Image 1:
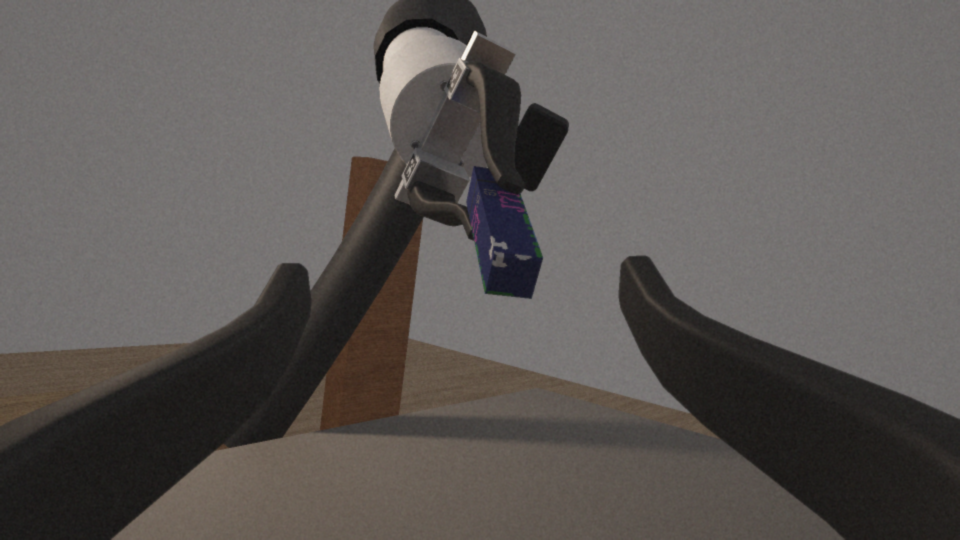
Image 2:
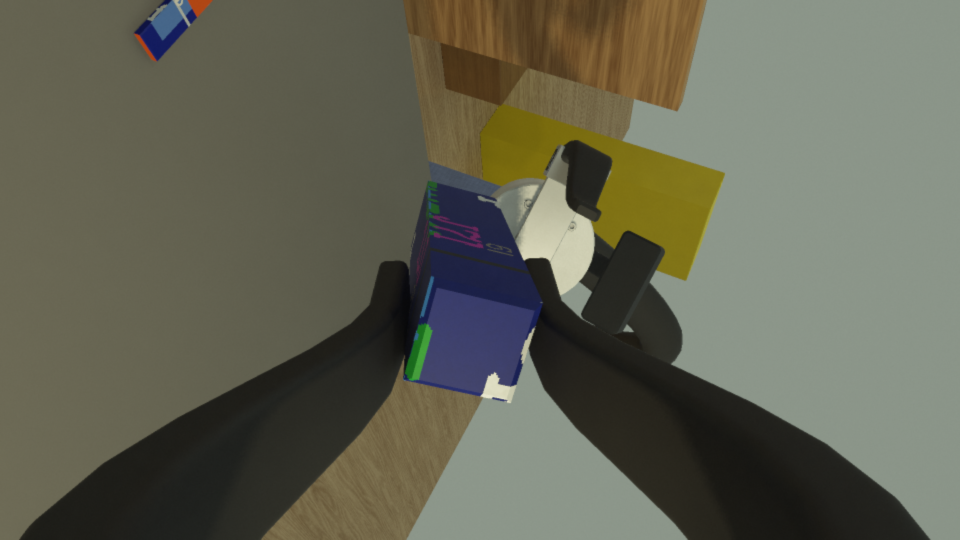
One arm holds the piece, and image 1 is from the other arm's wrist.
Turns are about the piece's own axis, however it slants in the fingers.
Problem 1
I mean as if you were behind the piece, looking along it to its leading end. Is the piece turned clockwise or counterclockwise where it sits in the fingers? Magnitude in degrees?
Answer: clockwise, 16 degrees
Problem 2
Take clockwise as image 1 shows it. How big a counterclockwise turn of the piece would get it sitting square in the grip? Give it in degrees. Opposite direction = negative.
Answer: -16
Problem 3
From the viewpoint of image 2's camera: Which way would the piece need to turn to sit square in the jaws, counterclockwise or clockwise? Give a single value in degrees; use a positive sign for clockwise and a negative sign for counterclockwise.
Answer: -16
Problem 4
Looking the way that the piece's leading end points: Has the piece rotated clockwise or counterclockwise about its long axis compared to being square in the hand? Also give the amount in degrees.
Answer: clockwise, 16 degrees
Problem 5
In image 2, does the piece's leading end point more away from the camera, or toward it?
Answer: away
